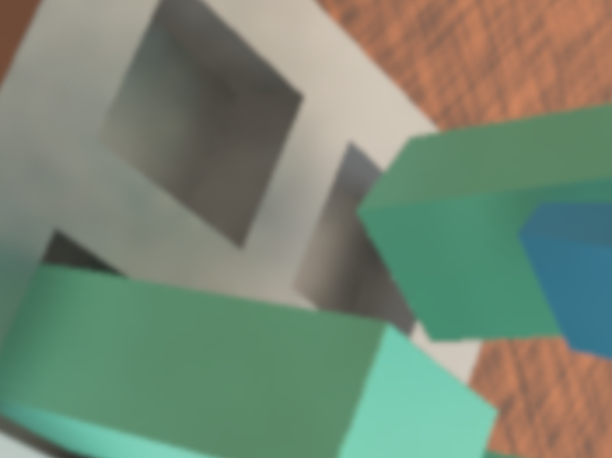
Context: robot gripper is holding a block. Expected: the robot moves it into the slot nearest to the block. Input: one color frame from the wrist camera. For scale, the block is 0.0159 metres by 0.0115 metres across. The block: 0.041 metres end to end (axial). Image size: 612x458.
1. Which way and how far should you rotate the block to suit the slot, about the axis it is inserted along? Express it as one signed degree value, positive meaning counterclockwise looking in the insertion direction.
+25°
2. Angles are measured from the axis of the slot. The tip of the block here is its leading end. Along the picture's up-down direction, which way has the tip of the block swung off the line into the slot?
Downward
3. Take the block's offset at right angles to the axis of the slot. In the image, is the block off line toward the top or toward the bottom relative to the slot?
Toward the top
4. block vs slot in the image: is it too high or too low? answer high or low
high
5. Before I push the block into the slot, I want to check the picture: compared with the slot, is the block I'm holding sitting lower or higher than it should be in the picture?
higher
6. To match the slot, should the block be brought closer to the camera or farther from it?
Farther
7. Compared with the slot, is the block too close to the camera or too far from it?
Too close
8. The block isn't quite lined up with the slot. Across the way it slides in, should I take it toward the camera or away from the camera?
away
